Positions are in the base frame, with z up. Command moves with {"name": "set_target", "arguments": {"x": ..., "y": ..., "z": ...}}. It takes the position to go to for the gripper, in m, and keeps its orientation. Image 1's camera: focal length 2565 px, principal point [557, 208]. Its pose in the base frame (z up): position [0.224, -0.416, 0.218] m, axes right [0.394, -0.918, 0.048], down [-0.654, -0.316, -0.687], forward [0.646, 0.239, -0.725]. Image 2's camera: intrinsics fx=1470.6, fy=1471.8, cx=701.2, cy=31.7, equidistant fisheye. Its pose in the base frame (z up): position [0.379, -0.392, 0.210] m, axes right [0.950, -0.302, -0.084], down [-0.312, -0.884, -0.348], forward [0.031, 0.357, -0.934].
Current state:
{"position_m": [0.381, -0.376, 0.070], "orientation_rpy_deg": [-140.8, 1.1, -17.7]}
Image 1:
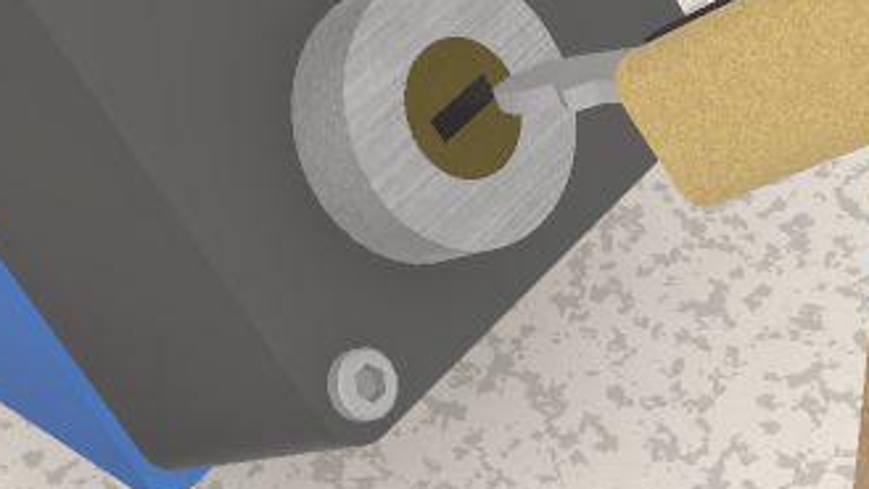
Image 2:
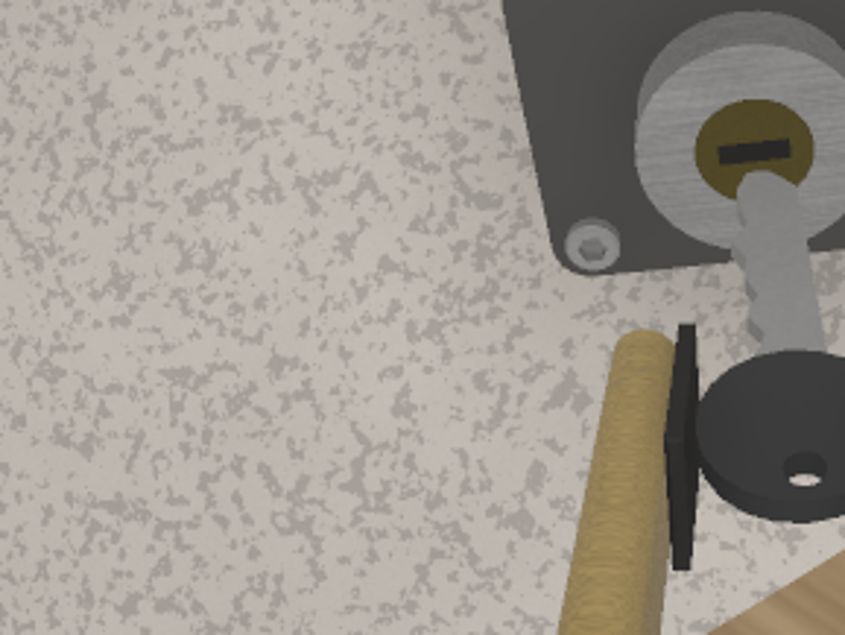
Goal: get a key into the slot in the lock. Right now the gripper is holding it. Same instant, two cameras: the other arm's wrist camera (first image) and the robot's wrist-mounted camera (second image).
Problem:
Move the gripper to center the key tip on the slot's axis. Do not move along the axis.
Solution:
{"name": "set_target", "arguments": {"x": 0.381, "y": -0.376, "z": 0.070}}
